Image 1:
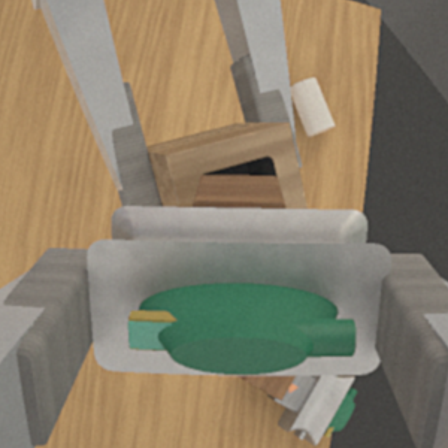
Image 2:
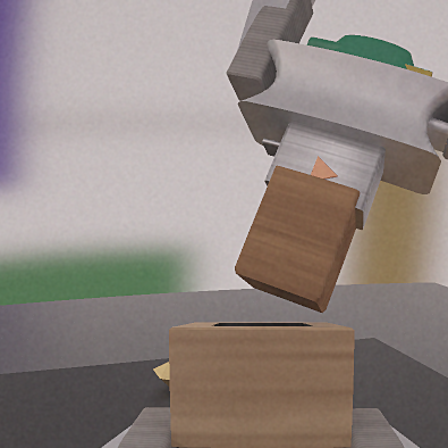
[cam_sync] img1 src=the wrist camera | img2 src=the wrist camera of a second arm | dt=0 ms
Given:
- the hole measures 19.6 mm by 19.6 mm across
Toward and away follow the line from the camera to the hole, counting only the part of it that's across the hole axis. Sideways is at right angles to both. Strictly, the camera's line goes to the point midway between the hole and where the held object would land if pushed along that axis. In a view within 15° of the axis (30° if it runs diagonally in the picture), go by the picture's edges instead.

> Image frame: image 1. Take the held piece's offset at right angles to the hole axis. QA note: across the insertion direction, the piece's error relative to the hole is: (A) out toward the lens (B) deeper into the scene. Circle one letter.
A

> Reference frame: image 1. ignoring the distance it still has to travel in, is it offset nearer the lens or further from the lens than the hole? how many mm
nearer the lens, 3.2 mm

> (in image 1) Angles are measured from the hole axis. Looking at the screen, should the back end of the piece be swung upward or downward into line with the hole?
upward

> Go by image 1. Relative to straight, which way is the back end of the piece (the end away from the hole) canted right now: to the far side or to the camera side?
Camera side

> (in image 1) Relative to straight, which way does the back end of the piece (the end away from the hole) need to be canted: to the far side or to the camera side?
Far side

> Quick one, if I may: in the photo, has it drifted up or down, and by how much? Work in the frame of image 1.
Down, 2.6 mm

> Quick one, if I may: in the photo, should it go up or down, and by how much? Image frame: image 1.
Up, 2.6 mm

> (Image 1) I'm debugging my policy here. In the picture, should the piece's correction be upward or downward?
Upward

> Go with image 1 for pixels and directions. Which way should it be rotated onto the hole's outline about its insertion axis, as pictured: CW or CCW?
CCW

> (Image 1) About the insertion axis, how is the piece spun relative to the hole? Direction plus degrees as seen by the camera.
CW 13°

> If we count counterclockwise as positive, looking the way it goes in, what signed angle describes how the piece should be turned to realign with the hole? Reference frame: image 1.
13°
